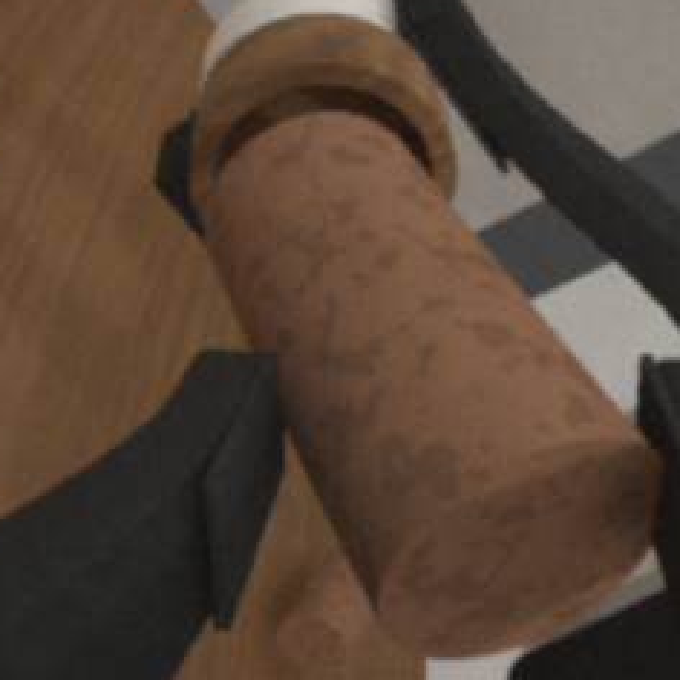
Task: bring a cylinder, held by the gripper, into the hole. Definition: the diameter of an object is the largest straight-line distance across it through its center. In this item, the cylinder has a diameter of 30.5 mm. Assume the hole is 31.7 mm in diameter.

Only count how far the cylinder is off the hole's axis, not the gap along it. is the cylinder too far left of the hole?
yes
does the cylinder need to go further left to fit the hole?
no
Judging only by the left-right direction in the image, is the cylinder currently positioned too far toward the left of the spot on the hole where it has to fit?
Yes
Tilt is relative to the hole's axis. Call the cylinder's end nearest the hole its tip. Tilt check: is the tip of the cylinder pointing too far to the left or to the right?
left
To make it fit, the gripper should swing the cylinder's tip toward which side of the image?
Right
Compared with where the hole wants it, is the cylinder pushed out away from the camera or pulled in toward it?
Pulled in
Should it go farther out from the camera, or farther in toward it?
Farther out from the camera, 1 mm.
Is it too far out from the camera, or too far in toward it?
Too far in toward the camera, 1 mm.
